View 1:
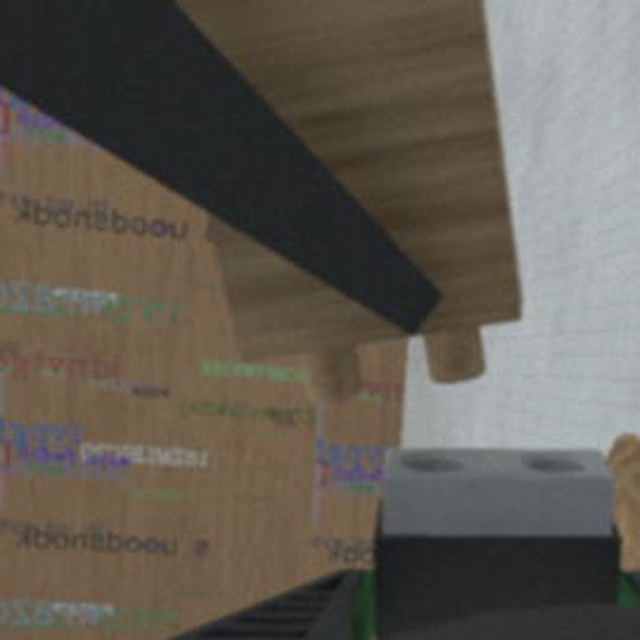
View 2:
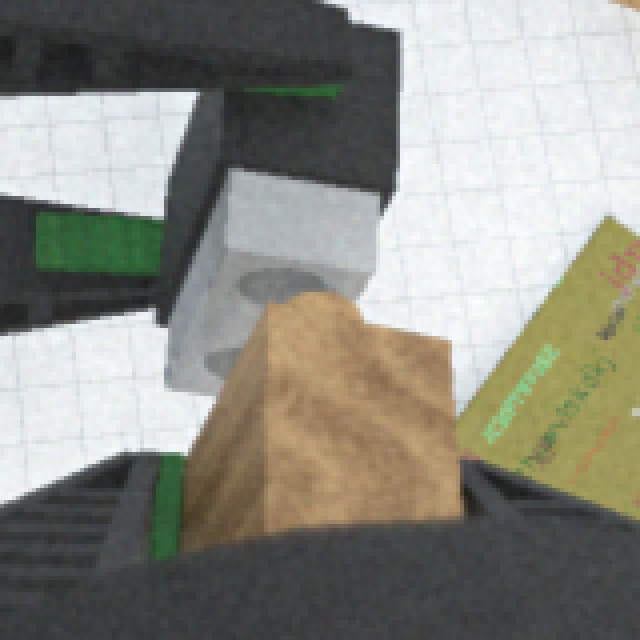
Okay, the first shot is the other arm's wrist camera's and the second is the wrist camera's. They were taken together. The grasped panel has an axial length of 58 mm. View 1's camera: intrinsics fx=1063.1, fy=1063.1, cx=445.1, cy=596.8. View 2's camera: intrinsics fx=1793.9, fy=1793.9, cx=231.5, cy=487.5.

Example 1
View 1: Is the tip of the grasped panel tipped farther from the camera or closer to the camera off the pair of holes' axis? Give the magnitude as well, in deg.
closer, 0.3°
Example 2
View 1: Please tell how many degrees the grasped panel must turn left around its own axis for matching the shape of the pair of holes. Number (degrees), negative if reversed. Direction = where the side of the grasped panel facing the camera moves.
-4.4
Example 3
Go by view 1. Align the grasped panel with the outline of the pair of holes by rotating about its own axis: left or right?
right
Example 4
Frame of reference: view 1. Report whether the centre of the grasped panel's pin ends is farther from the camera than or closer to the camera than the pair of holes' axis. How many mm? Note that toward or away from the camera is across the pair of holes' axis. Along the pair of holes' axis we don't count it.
closer, 0.5 mm
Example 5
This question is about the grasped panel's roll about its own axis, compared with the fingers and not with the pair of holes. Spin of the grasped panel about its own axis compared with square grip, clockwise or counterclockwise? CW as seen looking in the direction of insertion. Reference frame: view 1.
clockwise
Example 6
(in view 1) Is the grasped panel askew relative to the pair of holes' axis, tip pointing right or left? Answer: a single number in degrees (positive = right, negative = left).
+9.6
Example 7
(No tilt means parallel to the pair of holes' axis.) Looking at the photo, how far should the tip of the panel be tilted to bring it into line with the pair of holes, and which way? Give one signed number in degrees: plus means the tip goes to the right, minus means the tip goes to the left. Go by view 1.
-9.6°
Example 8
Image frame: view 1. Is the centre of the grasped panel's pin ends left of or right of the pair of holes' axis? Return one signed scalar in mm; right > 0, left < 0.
-14.9
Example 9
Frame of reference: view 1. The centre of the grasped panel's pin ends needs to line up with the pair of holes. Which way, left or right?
right
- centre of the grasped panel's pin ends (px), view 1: x=397, y=386
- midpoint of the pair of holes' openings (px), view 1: x=496, y=461
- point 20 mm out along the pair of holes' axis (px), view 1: x=500, y=327
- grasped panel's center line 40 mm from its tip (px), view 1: x=343, y=89
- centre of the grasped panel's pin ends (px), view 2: x=287, y=370
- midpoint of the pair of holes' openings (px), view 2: x=262, y=335
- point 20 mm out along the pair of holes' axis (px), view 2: x=252, y=506
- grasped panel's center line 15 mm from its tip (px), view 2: x=287, y=500
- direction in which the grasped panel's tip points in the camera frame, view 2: [0.02, -0.84, 0.54]
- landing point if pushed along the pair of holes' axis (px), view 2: x=292, y=268
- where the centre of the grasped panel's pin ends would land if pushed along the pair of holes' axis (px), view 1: x=398, y=462
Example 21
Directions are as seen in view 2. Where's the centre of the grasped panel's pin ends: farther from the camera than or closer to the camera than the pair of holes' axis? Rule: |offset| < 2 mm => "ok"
closer
